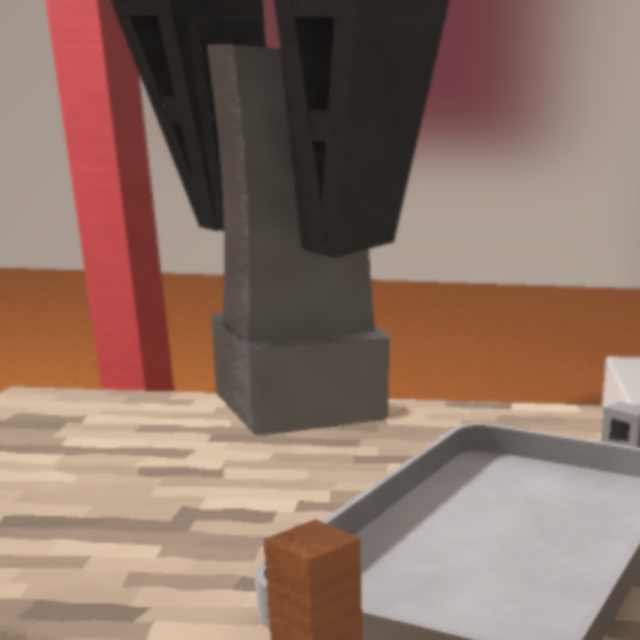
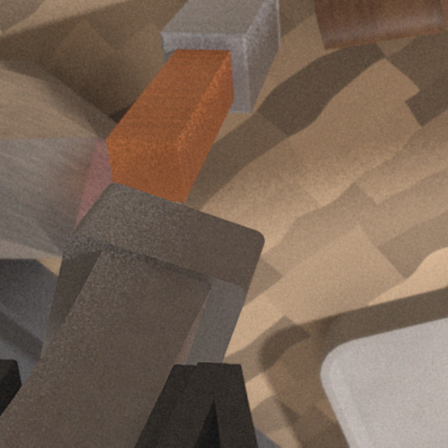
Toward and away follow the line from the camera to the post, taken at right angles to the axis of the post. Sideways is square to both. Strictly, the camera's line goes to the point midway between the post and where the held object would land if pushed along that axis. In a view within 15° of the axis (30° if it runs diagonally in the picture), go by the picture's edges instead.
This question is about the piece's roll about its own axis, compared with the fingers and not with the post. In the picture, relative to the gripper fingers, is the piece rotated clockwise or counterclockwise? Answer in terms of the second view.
It's rotated clockwise.
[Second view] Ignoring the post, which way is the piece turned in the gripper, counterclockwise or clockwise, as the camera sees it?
It's turned clockwise in the gripper.
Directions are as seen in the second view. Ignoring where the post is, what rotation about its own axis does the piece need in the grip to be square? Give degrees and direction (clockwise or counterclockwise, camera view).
20° counterclockwise
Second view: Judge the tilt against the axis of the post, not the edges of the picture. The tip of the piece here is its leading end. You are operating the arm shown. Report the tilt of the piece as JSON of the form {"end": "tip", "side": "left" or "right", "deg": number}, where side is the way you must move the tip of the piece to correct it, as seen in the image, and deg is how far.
{"end": "tip", "side": "left", "deg": 2}
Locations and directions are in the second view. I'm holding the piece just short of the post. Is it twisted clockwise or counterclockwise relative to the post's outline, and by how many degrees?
Clockwise, 20 degrees.
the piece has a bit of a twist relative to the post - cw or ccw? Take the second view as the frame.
cw
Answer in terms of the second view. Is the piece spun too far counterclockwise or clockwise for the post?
Clockwise
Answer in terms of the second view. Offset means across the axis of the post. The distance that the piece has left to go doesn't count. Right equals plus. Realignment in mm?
-8.7 mm
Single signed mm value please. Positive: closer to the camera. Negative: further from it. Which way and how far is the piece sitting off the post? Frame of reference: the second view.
-0.7
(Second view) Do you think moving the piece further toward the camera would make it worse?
No
